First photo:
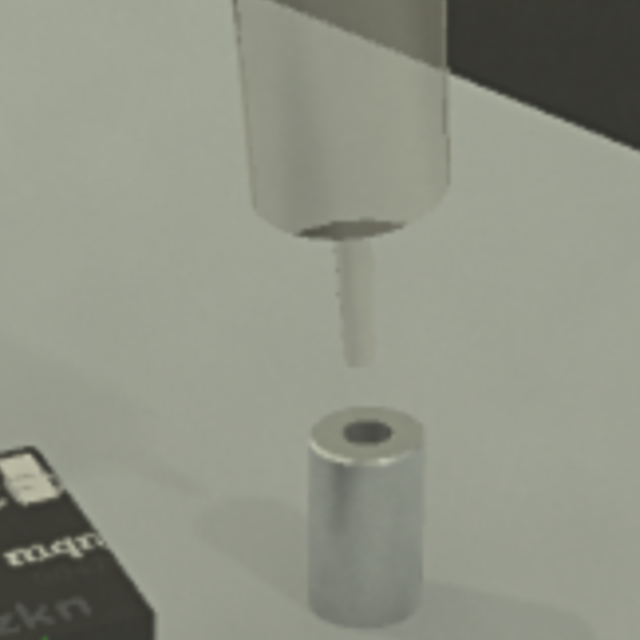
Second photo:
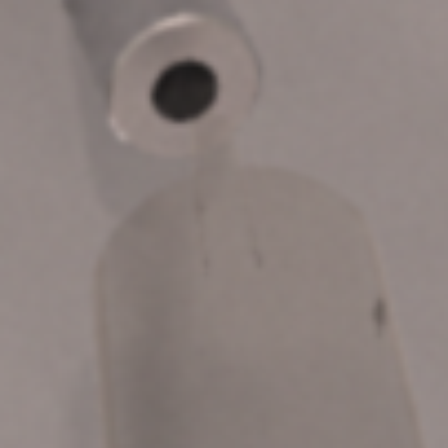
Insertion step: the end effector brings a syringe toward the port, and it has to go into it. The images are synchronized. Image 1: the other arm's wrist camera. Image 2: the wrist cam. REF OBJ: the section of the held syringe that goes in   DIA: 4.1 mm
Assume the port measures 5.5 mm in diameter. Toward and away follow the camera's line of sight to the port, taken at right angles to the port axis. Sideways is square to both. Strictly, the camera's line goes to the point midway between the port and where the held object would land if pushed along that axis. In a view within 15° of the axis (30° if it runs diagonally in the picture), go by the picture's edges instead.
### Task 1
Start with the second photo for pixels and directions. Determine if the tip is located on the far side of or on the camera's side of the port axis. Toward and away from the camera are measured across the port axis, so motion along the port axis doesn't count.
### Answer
camera's side
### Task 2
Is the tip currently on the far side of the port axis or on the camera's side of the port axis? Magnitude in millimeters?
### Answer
camera's side, 1 mm
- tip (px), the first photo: (359, 358)
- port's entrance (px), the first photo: (366, 432)
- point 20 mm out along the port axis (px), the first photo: (370, 258)
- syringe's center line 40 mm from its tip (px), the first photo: (338, 6)
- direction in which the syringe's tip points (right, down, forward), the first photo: [0.14, 0.68, 0.72]
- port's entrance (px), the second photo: (184, 91)
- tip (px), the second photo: (211, 131)
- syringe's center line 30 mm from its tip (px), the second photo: (248, 372)
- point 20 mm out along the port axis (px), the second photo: (246, 225)
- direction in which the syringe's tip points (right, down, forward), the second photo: [0.00, -0.73, 0.69]
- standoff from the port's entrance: 8 mm
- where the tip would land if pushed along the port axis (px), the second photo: (186, 78)
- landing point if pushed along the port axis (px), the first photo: (358, 429)
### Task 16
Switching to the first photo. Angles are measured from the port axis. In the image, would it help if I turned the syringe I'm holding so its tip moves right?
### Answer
No
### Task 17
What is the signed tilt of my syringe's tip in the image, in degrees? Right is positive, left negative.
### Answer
4°
